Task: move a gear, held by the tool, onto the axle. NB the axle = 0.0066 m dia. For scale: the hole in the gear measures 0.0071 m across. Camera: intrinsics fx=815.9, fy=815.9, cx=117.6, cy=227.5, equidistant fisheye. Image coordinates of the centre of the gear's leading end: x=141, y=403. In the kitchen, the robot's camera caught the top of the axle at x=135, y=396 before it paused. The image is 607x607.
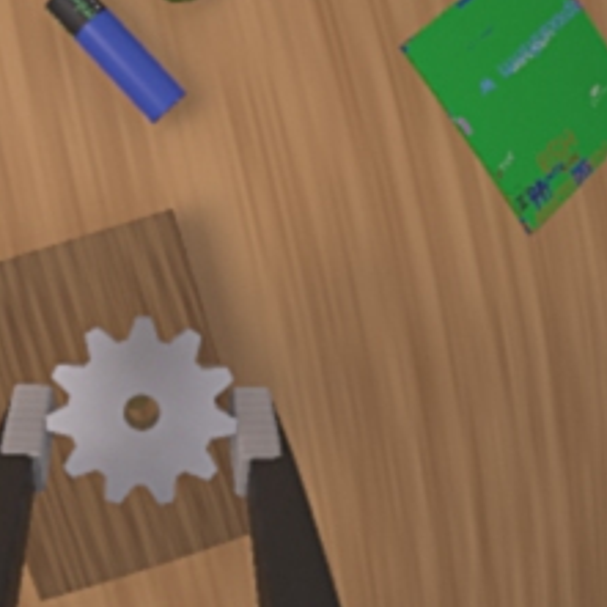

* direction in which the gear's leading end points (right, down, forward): [0.03, 0.12, 0.99]
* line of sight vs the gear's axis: 6 deg

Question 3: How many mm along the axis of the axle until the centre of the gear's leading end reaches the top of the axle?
Unclear when looking along the axis: probably 0 to 19 mm. A look from the side would help.
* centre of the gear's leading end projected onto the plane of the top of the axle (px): x=134, y=392
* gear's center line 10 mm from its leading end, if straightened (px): x=147, y=412
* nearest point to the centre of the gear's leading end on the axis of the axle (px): x=142, y=407

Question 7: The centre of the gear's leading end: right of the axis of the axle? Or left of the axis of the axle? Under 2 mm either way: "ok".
ok

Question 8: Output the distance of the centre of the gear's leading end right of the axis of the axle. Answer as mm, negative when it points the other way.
-0.1

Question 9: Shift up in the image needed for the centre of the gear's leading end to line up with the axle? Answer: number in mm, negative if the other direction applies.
-0.8

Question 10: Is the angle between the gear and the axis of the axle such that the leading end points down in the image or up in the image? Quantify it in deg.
5 deg down

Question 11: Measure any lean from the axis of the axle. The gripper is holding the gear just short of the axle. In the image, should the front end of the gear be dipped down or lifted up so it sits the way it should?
up
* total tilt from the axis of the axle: 8 deg
